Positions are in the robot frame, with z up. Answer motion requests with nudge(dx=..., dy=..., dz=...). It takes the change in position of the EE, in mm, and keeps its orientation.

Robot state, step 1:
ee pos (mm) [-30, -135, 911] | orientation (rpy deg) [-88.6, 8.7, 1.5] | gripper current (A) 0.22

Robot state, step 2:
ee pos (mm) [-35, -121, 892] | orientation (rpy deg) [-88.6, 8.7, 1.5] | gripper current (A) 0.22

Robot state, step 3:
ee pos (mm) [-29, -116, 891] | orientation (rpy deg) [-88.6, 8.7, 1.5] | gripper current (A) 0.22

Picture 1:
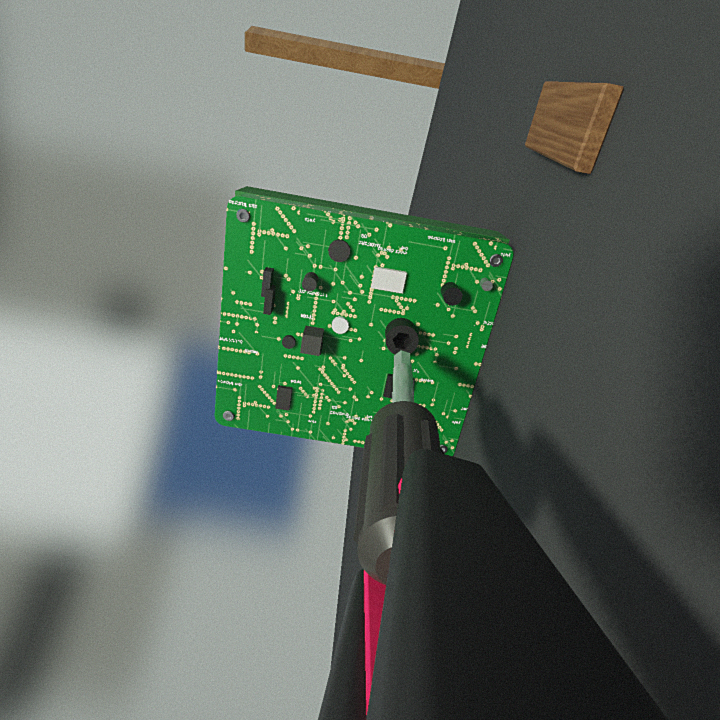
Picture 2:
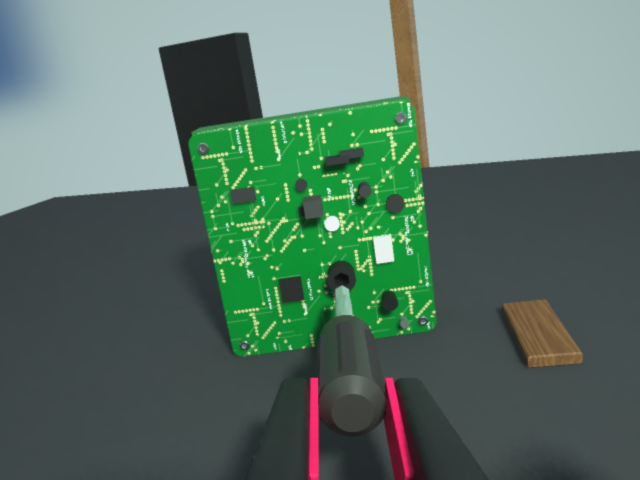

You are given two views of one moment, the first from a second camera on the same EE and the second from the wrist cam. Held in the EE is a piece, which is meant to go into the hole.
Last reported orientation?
[-88.6, 8.7, 1.5]

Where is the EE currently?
[-29, -116, 891]
